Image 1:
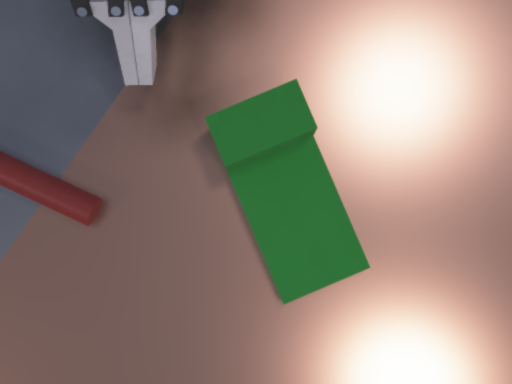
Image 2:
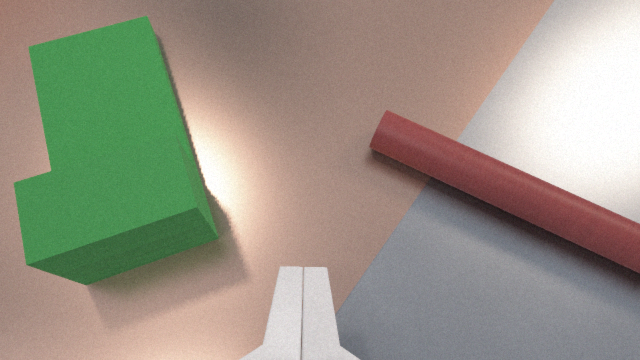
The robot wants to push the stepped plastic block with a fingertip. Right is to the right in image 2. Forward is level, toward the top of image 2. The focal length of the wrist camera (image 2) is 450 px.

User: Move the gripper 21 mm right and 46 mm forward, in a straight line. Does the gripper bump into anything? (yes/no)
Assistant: no
